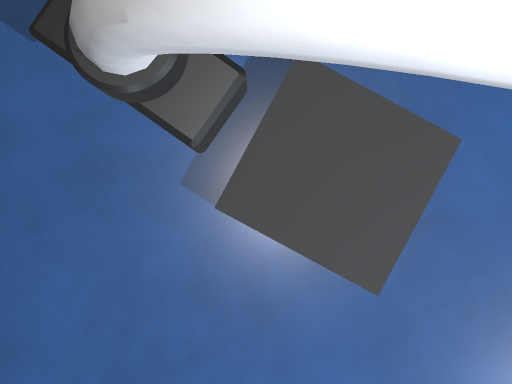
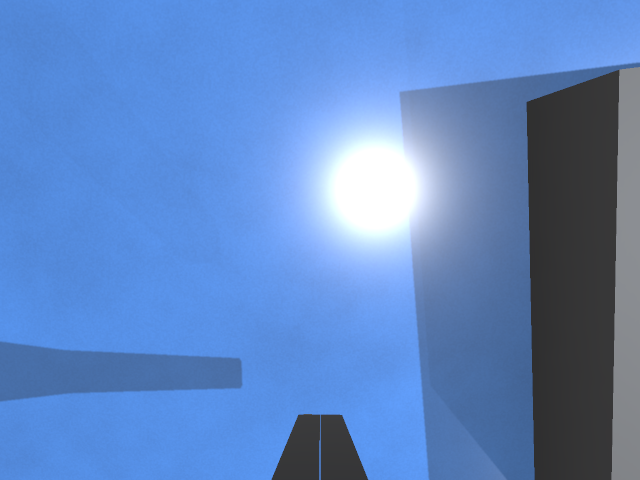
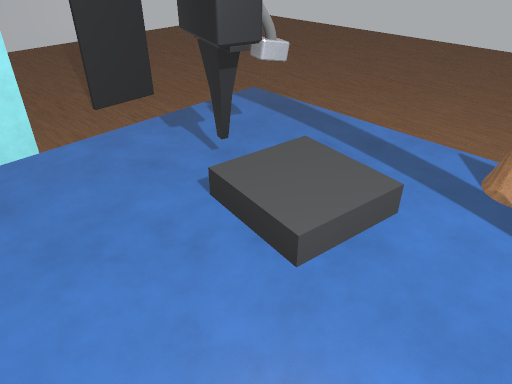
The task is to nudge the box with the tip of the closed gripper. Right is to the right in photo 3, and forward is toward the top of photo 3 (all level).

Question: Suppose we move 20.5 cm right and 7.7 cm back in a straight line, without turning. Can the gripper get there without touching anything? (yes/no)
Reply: no
